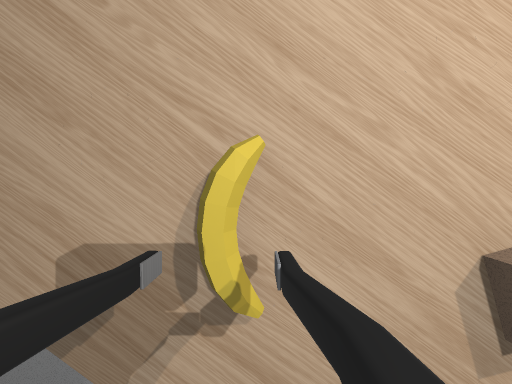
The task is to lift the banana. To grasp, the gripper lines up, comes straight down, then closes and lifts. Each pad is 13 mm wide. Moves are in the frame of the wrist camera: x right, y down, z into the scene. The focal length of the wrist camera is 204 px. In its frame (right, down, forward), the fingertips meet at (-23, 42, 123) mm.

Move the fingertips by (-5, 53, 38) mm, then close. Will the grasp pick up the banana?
No
